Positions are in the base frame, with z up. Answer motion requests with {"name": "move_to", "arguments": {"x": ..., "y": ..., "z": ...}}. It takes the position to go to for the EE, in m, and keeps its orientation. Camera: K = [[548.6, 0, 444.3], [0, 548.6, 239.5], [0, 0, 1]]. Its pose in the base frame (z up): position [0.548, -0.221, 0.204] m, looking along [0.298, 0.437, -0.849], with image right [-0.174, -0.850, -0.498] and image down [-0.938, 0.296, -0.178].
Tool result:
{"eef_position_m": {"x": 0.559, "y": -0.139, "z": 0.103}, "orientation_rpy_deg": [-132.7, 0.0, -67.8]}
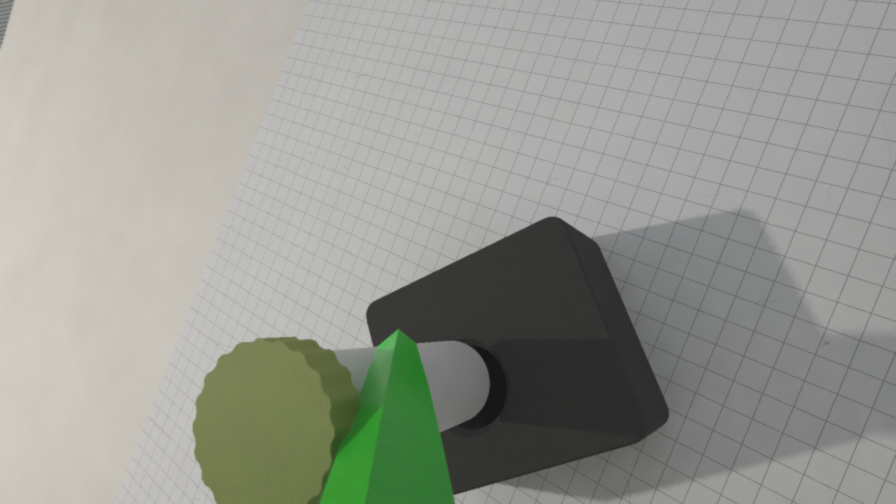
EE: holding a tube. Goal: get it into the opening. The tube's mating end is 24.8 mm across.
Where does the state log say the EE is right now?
{"x": 0.559, "y": -0.139, "z": 0.103}
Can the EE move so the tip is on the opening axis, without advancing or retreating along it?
{"name": "move_to", "arguments": {"x": 0.557, "y": -0.138, "z": 0.103}}
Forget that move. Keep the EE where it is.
{"name": "move_to", "arguments": {"x": 0.559, "y": -0.139, "z": 0.103}}
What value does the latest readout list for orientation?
[-132.7, 0.0, -67.8]
